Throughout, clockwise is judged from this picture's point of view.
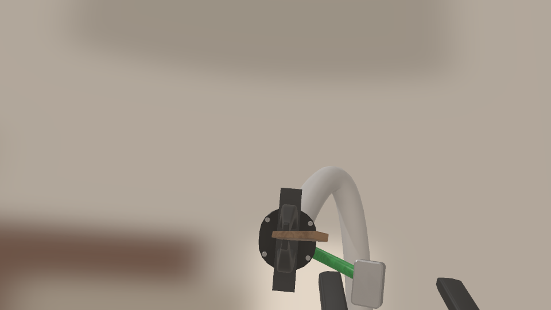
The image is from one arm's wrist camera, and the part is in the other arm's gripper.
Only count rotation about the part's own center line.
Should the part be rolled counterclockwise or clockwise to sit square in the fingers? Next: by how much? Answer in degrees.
counterclockwise, 6.9 degrees
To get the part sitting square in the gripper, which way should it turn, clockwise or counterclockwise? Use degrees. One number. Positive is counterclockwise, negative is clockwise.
6.9
